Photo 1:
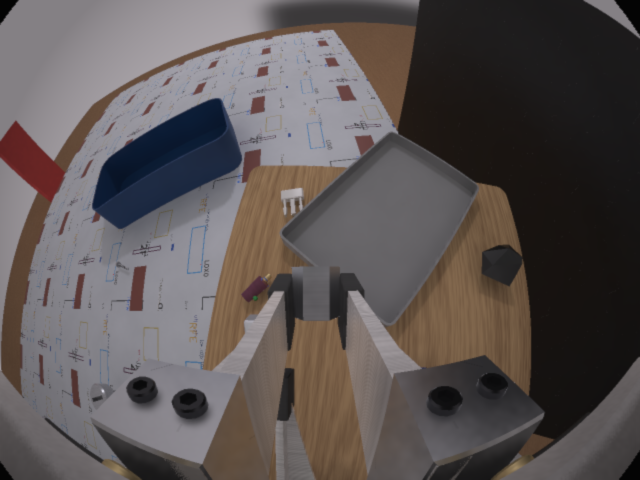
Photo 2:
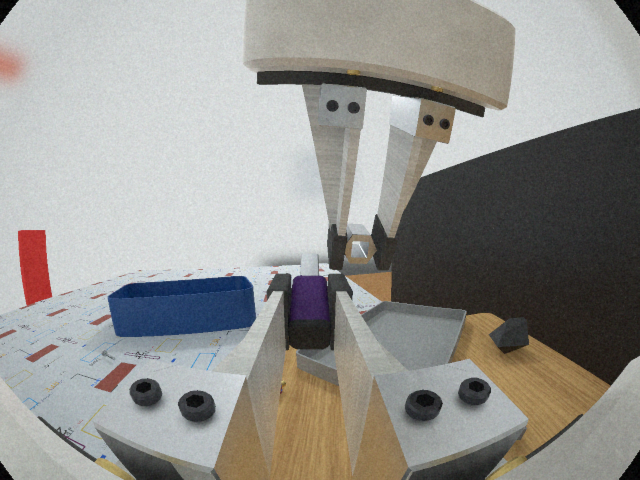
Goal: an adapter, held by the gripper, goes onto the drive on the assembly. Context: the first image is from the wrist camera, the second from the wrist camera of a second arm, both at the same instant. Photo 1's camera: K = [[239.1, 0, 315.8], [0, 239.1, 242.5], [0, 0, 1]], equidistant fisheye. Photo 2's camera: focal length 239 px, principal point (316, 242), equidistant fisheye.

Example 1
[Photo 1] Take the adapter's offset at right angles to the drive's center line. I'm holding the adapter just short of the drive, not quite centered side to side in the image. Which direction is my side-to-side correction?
Leftward.
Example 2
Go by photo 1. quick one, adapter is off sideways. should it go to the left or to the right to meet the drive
to the left
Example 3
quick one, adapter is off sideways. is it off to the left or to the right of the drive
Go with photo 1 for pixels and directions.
to the right
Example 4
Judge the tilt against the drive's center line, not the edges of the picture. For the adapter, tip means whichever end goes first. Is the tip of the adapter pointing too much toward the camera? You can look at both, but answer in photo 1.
Yes
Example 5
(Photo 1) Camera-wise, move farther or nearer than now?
Farther
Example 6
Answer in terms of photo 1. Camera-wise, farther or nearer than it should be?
Nearer
